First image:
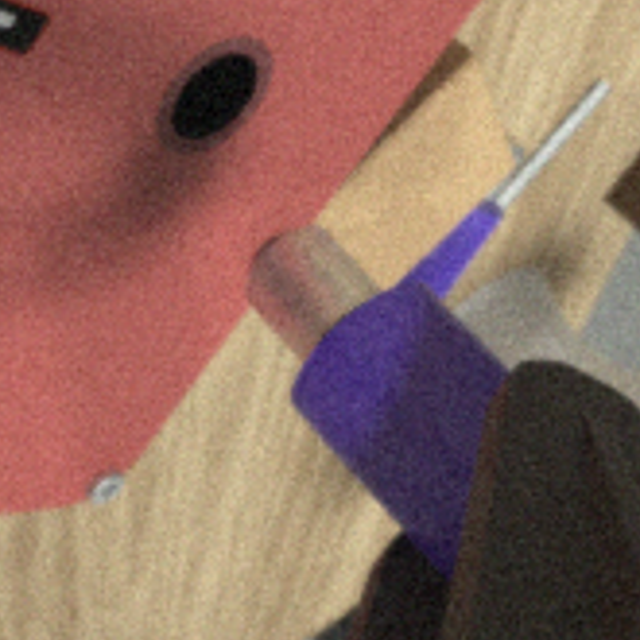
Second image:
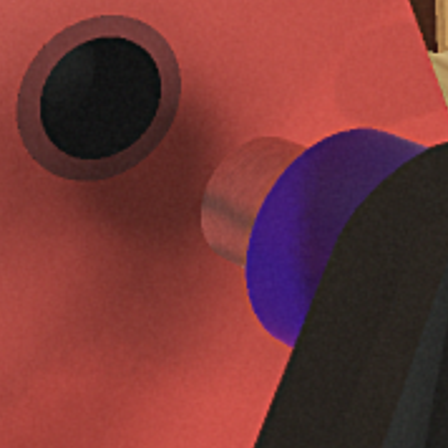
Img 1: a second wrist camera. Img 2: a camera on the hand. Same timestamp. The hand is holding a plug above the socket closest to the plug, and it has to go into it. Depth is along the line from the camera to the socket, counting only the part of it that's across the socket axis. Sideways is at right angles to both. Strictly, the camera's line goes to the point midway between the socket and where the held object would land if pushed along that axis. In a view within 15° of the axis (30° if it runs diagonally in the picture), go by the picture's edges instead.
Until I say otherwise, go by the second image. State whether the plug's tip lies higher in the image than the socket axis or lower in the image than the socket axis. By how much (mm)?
lower, 2.9 mm
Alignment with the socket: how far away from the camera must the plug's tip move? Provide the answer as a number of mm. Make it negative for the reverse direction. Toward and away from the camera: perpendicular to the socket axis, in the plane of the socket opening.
-7.7
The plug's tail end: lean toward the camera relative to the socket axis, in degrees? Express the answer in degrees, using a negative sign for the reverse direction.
-1.9
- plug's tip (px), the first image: [277, 254]
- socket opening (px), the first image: [215, 96]
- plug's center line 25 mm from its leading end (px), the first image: [435, 426]
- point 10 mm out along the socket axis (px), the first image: [270, 152]
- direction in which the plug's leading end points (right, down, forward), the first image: [-0.68, -0.62, 0.40]
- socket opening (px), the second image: [102, 97]
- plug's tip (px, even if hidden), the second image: [248, 194]
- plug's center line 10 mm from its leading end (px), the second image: [314, 224]
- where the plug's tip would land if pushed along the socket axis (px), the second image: [154, 154]
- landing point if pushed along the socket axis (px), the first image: [186, 157]
